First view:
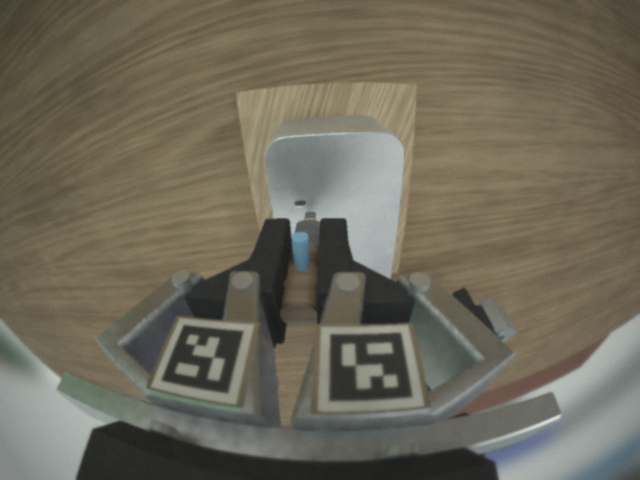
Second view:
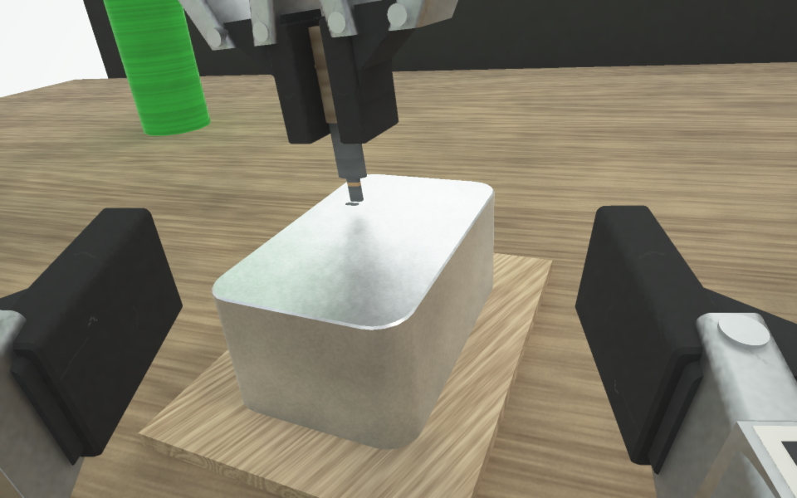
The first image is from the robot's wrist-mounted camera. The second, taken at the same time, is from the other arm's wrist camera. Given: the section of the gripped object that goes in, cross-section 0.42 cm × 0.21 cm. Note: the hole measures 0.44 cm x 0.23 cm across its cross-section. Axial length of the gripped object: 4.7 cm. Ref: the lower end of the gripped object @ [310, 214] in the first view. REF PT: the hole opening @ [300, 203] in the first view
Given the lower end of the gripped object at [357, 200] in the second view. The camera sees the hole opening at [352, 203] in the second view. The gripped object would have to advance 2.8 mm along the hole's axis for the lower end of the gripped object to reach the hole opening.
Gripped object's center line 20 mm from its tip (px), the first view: [306, 246]
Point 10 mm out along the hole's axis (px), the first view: [299, 217]
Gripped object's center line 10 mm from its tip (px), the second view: [351, 167]
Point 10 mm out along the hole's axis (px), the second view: [348, 172]
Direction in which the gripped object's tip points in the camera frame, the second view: [0.13, 0.89, 0.44]
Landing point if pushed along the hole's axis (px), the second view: [358, 209]
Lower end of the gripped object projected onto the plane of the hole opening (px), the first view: [310, 210]
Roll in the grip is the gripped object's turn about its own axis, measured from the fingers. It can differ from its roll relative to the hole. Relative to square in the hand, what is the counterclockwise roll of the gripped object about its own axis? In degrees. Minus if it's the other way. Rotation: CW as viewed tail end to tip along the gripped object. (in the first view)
0.0
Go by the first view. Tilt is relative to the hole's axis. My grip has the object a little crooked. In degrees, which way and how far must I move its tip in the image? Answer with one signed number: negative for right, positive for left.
3.6°
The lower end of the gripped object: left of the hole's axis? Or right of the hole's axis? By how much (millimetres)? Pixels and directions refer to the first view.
4.0 mm right
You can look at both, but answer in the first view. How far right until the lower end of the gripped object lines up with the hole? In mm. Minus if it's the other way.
-4.0
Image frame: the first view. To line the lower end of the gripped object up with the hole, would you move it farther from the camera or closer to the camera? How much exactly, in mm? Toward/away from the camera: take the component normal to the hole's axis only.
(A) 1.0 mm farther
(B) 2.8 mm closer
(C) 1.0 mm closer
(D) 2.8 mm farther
B
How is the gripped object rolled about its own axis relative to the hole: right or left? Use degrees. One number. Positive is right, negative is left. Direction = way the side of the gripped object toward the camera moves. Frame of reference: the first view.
1.7
